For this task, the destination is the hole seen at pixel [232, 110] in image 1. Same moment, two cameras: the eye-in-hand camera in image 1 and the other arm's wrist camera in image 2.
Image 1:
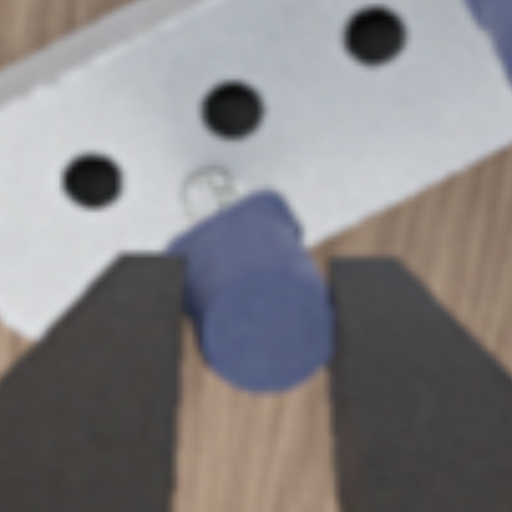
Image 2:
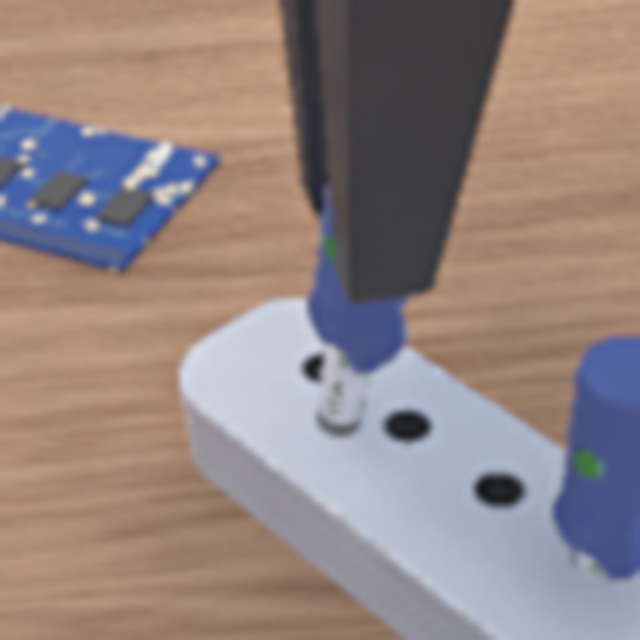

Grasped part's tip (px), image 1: (209, 192)
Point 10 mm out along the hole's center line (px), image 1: (234, 144)
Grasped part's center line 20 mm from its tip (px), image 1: (232, 247)
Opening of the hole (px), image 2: (407, 425)
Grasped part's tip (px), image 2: (337, 423)
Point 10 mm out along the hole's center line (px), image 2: (408, 371)
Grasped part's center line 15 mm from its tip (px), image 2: (351, 347)
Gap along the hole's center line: 0.6 mm
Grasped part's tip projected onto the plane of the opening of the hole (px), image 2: (337, 426)
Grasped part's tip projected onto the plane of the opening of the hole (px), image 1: (209, 190)
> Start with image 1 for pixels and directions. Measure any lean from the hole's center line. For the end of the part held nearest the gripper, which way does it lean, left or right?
right
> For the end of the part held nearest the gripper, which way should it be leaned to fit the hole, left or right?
left
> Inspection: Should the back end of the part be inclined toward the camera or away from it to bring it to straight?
The back end should be inclined 7° away from the camera.
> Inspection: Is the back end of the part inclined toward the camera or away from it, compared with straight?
The back end is inclined 7° toward the camera.
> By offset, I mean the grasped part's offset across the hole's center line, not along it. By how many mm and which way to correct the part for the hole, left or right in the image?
2.7 mm right
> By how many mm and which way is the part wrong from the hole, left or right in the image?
2.7 mm left
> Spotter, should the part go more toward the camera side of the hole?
Yes
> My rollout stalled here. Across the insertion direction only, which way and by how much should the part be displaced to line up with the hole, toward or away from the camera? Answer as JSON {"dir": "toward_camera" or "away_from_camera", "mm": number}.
{"dir": "toward_camera", "mm": 9.1}
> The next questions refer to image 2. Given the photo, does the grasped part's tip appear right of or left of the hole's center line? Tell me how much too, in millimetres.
9.5 mm left
